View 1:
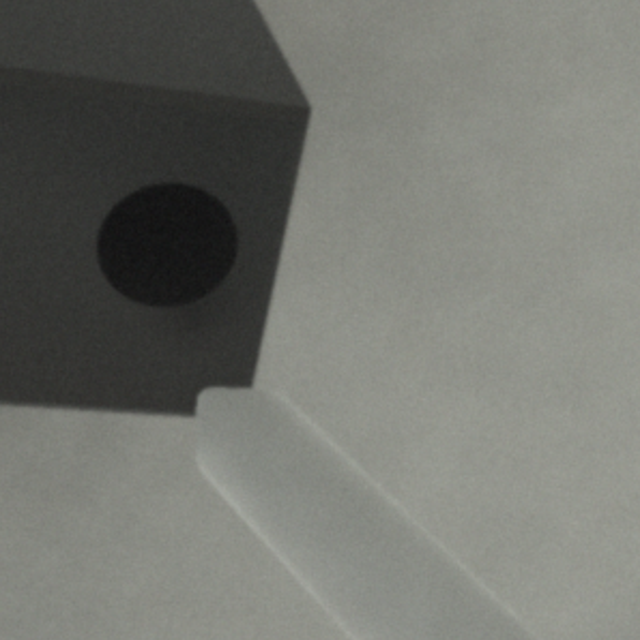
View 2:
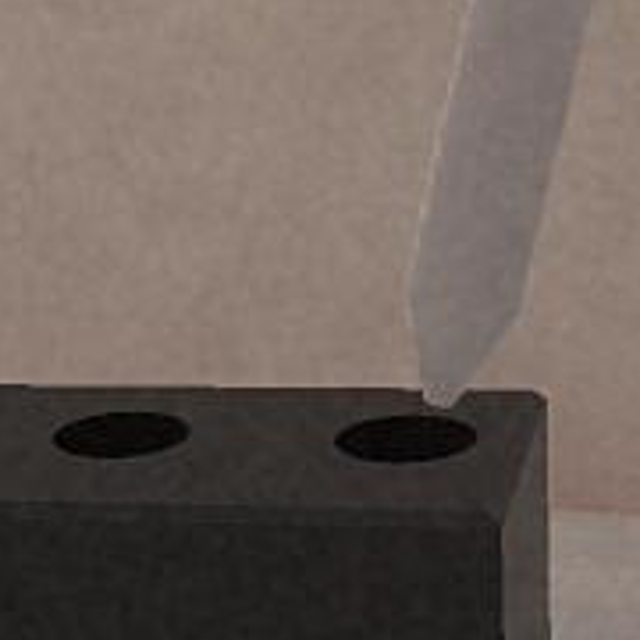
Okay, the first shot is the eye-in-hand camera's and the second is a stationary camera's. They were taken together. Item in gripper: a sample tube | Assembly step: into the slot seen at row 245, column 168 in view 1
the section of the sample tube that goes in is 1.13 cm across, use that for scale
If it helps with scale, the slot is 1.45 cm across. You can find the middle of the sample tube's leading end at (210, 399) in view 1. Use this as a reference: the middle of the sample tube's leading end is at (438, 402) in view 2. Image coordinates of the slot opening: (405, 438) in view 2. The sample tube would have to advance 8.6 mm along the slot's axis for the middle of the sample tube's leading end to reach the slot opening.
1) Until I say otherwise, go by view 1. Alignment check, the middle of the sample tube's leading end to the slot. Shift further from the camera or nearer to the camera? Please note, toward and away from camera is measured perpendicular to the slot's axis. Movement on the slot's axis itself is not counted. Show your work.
View 1: tip at (210, 399), slot at (168, 245)
View 2: tip at (438, 402), slot at (405, 438)
Let g be the gap along the axis, d the offset away from view 1's camera, and s the offset to the right in view 1
s ≈ -0.6 mm
In view 1 it looks 16.7 mm out along the axis: 0.44 g + 0.9 d = 16.7
In view 2 it looks 3.3 mm out along the axis: 0.94 g - 0.33 d + 0.09 s = 3.3
Solving: g = 8.6 mm, d = 14.3 mm
Final answer: nearer

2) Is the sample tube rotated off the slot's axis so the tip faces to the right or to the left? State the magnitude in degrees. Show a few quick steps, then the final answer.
Tip at (210, 399)
30 mm back along its center line: (336, 529)
If it were straight, that would be at (259, 559)
The difference has a component of 83.0 px to the right
At about 11.08 px/mm, that's 83.0 / 11.08 = 7.5 mm
Its rear end leans asin(7.5 / 30) = 14° that way, so its tip points to the left
Final answer: left, 14°

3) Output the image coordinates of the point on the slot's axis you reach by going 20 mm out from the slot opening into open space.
(195, 333)

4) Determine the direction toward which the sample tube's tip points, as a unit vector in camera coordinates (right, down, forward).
[-0.57, -0.37, 0.73]

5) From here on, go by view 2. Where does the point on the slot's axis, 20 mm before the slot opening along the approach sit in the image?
(399, 250)

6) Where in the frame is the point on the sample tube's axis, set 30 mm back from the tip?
(508, 101)

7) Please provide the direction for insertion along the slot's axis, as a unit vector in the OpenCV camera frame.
[0.09, 0.92, 0.37]

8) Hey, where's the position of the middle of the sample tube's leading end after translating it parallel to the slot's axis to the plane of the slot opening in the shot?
(441, 485)

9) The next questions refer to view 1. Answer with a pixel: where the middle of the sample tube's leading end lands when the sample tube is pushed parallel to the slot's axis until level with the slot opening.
(198, 361)

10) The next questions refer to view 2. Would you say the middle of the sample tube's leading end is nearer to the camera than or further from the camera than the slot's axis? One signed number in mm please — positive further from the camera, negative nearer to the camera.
-14.0

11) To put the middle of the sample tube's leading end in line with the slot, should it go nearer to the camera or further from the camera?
further
